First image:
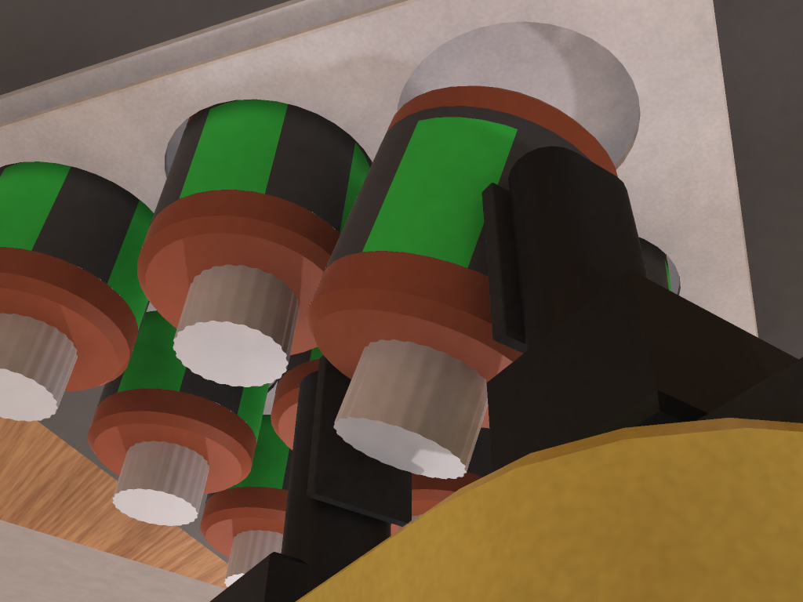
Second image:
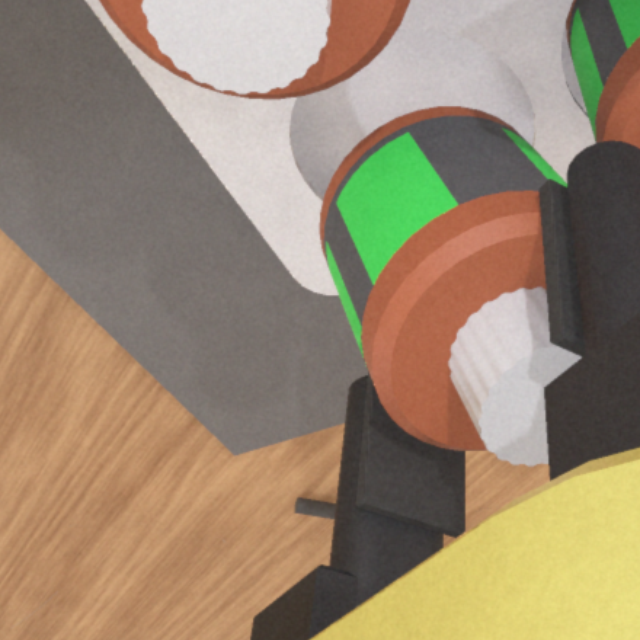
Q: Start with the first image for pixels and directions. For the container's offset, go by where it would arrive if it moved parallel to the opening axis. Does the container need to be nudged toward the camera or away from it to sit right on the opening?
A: Away from it
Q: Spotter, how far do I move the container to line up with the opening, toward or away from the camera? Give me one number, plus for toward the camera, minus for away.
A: -4.6 mm
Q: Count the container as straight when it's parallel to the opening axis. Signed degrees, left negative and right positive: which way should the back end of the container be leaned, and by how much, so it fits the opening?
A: +16°
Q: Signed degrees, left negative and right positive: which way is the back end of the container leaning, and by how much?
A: -16°
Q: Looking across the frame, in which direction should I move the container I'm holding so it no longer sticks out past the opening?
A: To the right.
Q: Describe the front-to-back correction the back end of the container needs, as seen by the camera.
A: Leaning toward the camera
